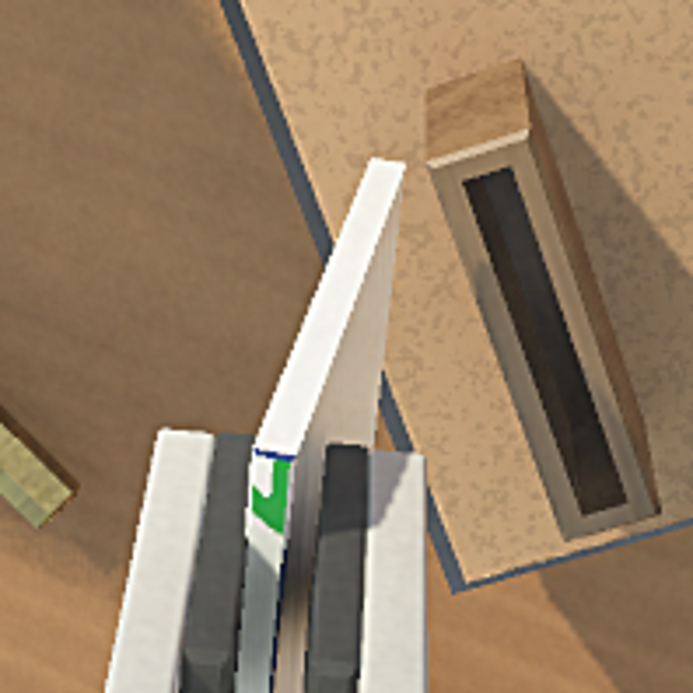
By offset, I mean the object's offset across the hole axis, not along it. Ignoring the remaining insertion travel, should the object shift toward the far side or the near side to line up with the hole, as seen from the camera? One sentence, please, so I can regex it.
It should shift toward the far side.
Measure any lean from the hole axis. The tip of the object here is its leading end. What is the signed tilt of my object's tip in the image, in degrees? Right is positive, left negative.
9°
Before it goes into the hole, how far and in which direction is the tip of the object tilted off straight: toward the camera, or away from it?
5° toward the camera
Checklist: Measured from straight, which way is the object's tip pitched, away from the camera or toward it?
The tip is pitched 5° toward the camera.
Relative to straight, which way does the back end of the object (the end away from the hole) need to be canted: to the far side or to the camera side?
Camera side
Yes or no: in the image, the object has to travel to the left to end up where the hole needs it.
No
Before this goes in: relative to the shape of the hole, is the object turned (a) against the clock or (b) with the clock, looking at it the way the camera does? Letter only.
b
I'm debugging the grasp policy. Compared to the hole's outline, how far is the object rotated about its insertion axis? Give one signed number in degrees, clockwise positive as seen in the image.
25°
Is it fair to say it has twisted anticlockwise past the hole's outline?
No
